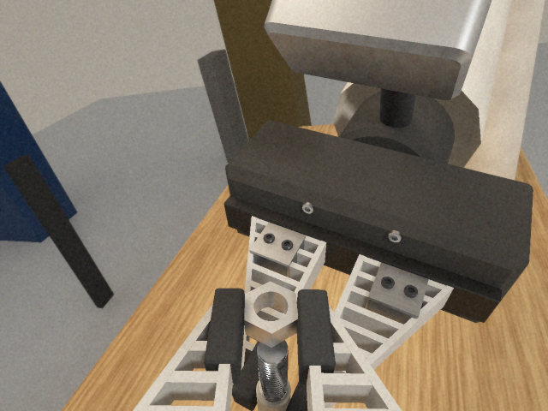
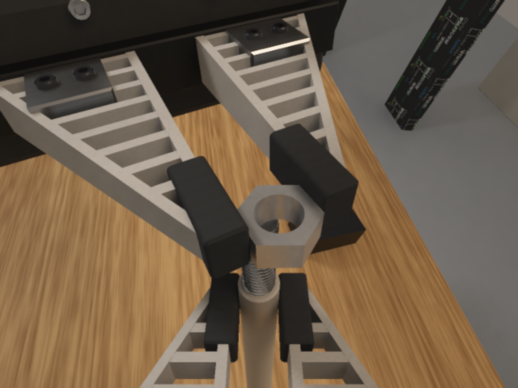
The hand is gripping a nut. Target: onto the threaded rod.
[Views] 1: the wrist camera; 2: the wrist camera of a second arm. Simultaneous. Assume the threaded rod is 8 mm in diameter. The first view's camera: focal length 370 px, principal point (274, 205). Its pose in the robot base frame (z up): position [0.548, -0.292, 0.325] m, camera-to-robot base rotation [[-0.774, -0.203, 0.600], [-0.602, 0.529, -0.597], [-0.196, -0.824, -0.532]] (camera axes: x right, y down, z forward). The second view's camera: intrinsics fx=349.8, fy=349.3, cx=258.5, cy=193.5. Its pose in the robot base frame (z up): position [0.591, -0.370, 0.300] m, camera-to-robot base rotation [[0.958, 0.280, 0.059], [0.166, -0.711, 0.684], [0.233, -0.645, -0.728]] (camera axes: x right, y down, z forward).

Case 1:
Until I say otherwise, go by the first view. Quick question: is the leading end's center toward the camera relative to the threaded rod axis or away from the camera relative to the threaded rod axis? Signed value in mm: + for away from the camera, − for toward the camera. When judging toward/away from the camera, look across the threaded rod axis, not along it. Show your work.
The first view: leading end at (270, 321), threaded rod at (272, 348)
The second view: leading end at (278, 237), threaded rod at (258, 219)
Let g be the gap along the axis, d the offset away from the first view's camera, and s the offset to the right in the first view
s ≈ -0.4 mm
In the first view it looks 6.6 mm out along the axis: 0.46 g + 0.89 d = 6.6
In the second view it looks -3.1 mm out along the axis: 0.64 g - 0.67 d - 0.37 s = -3.1
Solving: g = 1.7 mm, d = 6.5 mm
Answer: 6.5
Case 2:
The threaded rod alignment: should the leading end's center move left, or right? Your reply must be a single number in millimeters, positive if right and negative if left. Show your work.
Leading end at (270, 321), threaded rod at (272, 348)
Gap along the axis ≈ 1.7 mm
Pushed straight on, it lands at (270, 324)
Its miss has a component of 1.4 px left
Scale that way ≈ 3.95 px/mm
Offset = 1.4 / 3.95 = 0.4 mm
Answer: 0.4
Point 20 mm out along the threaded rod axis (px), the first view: (271, 301)
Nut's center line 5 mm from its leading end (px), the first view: (270, 310)
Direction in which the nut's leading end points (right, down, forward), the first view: [-0.02, 0.75, 0.66]
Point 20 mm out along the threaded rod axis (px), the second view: (258, 135)
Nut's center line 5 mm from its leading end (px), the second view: (278, 219)
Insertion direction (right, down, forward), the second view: [0.00, 0.69, 0.72]
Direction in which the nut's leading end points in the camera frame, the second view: [0.02, 0.69, 0.73]
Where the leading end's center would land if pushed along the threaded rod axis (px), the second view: (277, 243)
